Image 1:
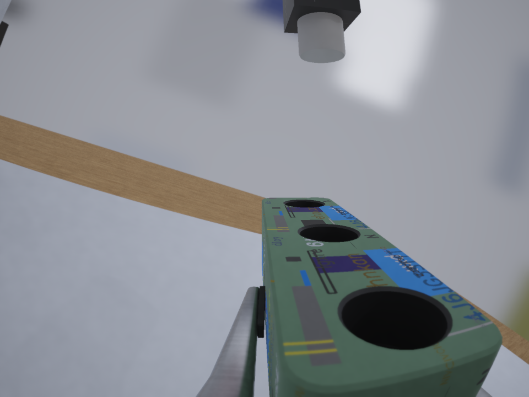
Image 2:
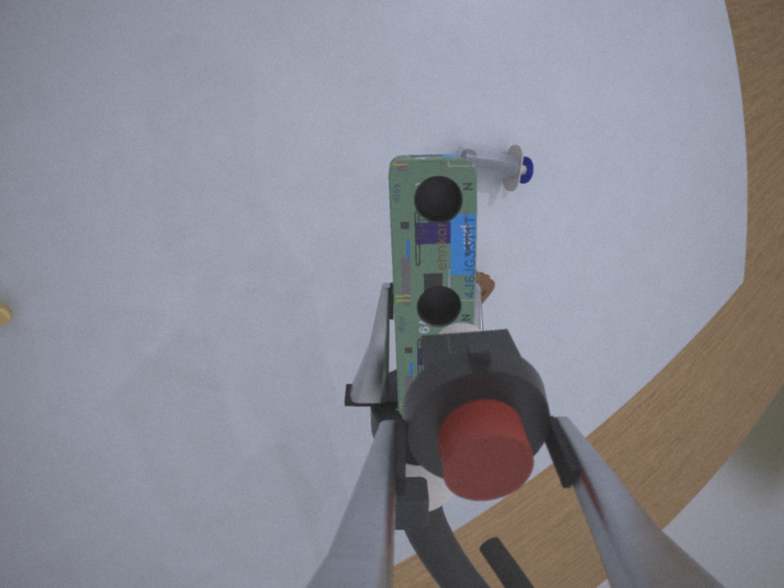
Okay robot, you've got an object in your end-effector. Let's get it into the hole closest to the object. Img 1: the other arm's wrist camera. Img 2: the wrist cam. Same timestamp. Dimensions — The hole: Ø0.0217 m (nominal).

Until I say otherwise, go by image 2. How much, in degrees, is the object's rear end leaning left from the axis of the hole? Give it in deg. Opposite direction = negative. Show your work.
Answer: Tip at (459, 346)
50 mm back along its center line: (481, 437)
If it were straight, that would be at (485, 440)
The difference has a component of 3.2 px left
At about 3.91 px/mm, that's 3.2 / 3.91 = 0.8 mm
Its rear end leans asin(0.8 / 50) = 1° that way, so its tip points right
Final answer: 1
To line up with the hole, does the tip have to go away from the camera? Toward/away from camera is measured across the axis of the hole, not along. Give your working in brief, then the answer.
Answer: Image 2: tip at (459, 346), hole at (439, 307)
Image 1: tip at (322, 56), hole at (329, 232)
Let g be the gap along the axis, d the offset away from image 2's camera, and s the offset to the right in image 2
s ≈ 4.1 mm
In image 2 it looks 15.4 mm out along the axis: 0.42 g + 0.91 d - 0.02 s = 15.4
In image 1 it looks 70.4 mm out along the axis: 0.96 g - 0.25 d + 0.14 s = 70.4
Solving: g = 68.9 mm, d = -14.8 mm
Final answer: Yes
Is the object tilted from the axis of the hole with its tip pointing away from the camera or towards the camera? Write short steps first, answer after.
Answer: Tip at (459, 346)
50 mm back along its center line: (481, 437)
If it were straight, that would be at (485, 440)
The difference has a component of 4.1 px towards the camera
At about 2.78 px/mm, that's 4.1 / 2.78 = 1.5 mm
Its rear end leans asin(1.5 / 50) = 2° that way, so its tip points away from the camera
Final answer: Away
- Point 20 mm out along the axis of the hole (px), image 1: (331, 177)
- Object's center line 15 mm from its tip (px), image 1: (320, 24)
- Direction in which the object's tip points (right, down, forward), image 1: [0.02, 0.99, 0.15]
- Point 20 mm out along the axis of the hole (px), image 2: (443, 324)
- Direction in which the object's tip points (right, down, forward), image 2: [0.03, -0.36, 0.93]
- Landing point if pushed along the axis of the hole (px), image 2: (439, 279)
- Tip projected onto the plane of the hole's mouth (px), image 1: (320, 221)
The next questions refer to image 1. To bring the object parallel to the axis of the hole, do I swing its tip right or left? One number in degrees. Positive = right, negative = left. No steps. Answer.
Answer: -2
